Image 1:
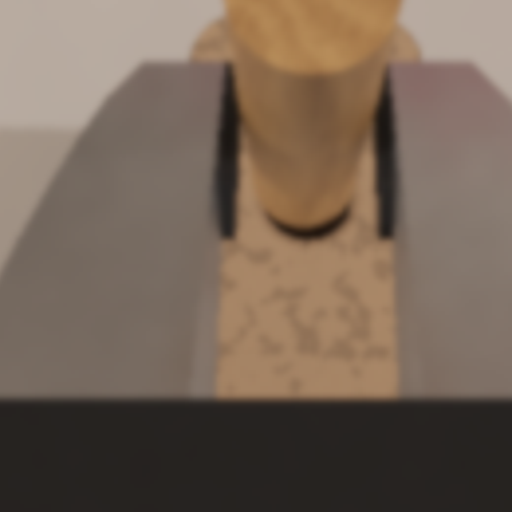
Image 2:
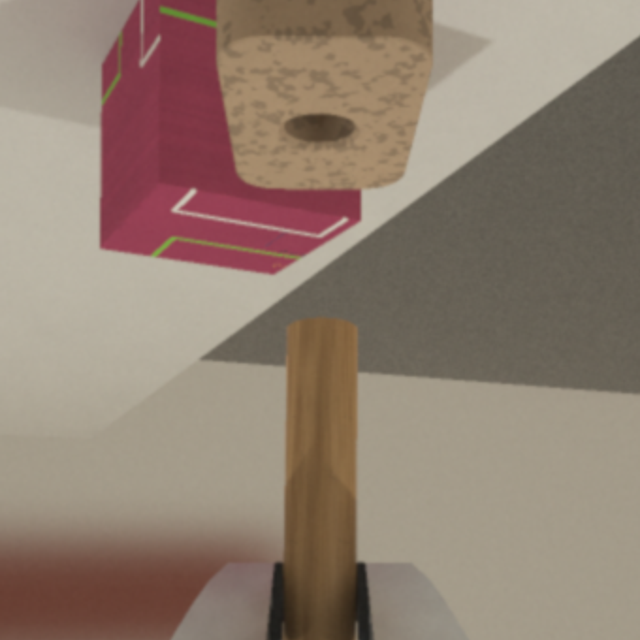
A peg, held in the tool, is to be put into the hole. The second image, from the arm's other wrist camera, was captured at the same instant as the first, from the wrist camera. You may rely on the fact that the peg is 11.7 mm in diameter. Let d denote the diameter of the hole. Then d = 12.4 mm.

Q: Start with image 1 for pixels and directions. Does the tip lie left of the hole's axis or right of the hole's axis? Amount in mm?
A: left, 0.5 mm
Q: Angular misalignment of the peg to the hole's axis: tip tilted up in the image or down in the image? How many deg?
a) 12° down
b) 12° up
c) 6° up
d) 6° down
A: c
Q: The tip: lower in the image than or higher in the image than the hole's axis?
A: lower
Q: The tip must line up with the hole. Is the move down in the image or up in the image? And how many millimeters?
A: up, 6.0 mm
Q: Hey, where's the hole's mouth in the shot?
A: [307, 194]
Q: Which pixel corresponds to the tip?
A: [303, 174]
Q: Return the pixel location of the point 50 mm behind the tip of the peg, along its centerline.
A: [307, 90]
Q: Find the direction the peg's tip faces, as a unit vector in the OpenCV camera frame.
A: [-0.01, 0.26, 0.97]
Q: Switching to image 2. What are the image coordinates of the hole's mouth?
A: [319, 132]
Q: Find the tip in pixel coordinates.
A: [322, 329]
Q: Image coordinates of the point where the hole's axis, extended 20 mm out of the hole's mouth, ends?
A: [319, 245]
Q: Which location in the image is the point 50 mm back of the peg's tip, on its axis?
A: [319, 633]
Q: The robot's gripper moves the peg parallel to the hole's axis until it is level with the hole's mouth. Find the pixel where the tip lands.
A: [322, 116]
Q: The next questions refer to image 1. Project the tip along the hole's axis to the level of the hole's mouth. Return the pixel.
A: [304, 238]
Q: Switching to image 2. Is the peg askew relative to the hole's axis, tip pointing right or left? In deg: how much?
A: right, 1°
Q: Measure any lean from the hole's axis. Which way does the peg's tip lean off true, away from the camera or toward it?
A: Away
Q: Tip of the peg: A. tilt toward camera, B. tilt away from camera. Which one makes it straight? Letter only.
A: A
